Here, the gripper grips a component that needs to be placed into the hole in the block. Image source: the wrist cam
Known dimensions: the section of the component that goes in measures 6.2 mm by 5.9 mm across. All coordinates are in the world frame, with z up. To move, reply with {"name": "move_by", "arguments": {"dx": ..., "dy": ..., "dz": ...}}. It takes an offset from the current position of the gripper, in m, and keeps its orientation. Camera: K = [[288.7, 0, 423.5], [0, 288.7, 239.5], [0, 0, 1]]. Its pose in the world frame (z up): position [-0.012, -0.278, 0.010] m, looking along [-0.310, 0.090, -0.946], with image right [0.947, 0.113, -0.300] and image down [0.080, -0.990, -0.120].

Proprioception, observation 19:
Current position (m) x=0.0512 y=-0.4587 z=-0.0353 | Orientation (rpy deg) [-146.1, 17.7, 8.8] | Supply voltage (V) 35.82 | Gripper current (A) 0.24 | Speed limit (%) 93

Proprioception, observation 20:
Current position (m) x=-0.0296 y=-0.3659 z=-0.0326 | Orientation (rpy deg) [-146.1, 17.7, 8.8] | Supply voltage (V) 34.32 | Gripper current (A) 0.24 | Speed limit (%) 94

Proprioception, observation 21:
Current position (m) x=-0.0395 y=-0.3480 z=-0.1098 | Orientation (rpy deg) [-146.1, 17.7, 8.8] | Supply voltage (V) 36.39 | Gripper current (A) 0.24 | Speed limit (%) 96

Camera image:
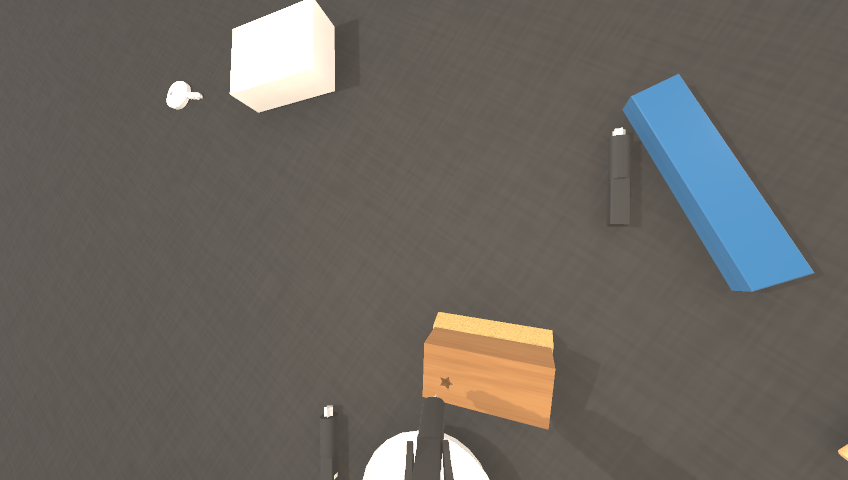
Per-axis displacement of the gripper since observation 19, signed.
x=-0.0907 y=0.1107 z=-0.0745

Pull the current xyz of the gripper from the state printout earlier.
x=-0.0395 y=-0.3480 z=-0.1098

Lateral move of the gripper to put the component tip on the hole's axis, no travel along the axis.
{"name": "move_by", "arguments": {"dx": 0.0019, "dy": -0.0009, "dz": -0.0003}}

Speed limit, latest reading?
96%
